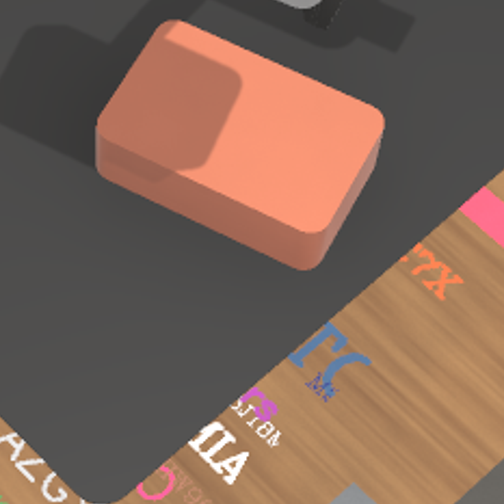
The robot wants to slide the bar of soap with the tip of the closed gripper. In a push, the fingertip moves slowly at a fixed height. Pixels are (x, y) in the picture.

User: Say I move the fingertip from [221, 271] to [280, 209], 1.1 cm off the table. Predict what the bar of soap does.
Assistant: It slides, and turns counterclockwise by about 15° (seen from above).
